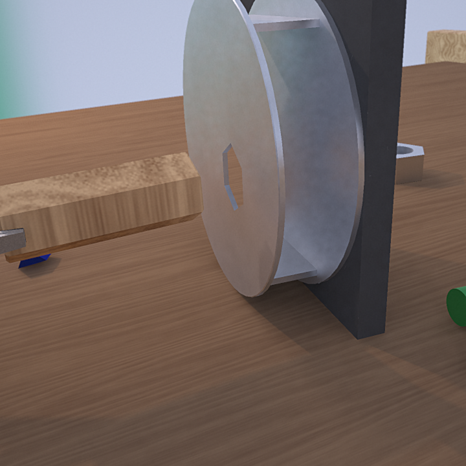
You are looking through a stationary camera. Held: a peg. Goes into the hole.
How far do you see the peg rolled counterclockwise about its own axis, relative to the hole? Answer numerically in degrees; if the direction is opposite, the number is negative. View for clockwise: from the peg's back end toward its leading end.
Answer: +2
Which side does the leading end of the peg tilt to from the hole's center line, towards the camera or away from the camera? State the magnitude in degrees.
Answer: 7° away
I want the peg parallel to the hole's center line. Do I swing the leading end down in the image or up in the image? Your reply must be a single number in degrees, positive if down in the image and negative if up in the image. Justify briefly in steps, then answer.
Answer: Leading end at (191, 186)
50 mm back along its center line: (79, 209)
If it were straight, that would be at (76, 203)
The difference has a component of 6.3 px down in the image
At about 2.4 px/mm, that's 6.3 / 2.4 = 2.6 mm
Its back end leans asin(2.6 / 50) = 3° that way, so its leading end points up in the image
Answer: +3
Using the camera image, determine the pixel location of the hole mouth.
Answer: (232, 177)
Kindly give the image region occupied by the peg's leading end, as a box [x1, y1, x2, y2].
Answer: [179, 155, 203, 215]
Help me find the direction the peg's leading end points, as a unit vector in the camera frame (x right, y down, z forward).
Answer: [0.90, -0.22, 0.38]
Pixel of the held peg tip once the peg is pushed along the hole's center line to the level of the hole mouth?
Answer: (232, 180)
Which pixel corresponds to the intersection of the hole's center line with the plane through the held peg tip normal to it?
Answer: (191, 183)
